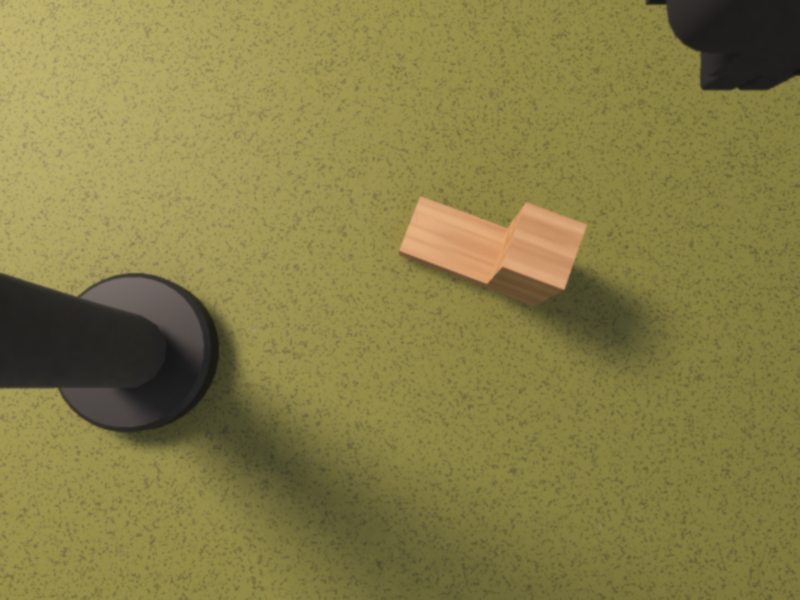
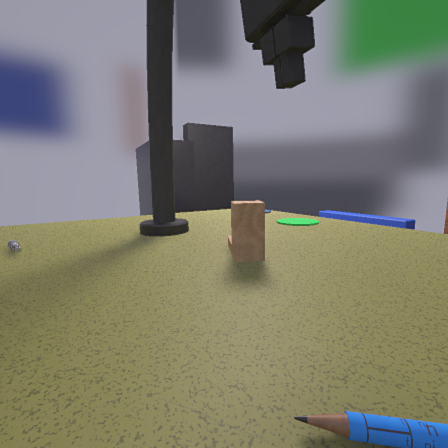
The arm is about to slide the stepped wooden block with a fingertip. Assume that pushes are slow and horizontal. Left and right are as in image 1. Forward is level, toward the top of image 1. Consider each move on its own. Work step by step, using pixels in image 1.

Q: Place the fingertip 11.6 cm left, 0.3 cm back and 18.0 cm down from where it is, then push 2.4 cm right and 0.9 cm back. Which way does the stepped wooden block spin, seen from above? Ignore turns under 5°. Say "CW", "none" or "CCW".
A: Center of mass: (510, 254)
Path: (380, 215) to (420, 230)
The line of the push goes through the center of mass.
That leaves almost no lever to turn it.
Answer: none

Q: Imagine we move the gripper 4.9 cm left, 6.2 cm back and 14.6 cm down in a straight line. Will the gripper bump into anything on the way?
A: Path of the gripper's tip: (735, 55) to (503, 308)
Height above the table: 18.8 cm to 4.2 cm
After 13.8 cm, a finger hits the stepped wooden block at (549, 284).
Answer: Yes.

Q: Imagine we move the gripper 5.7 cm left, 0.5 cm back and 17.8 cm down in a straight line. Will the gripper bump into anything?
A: Path of the gripper's tip: (735, 55) to (479, 219)
Height above the table: 18.8 cm to 1.0 cm
After 12.6 cm, a finger hits the stepped wooden block at (536, 206).
Answer: Yes.
